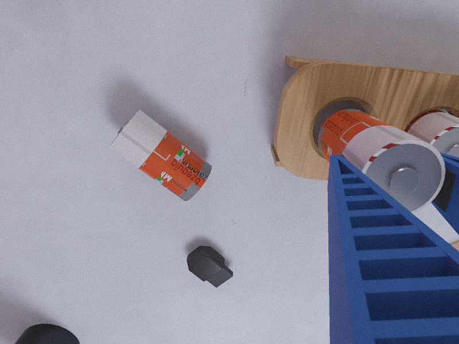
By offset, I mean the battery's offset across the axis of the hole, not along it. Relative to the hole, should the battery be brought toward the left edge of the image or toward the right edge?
It should be brought toward the right edge.
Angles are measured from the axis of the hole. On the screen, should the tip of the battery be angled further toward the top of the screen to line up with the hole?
Yes
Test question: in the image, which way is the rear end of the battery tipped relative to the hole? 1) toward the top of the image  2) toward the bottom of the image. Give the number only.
1
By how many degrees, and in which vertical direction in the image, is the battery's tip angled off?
5° down
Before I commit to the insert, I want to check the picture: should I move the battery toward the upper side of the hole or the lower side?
Move it toward the upper side in the picture.
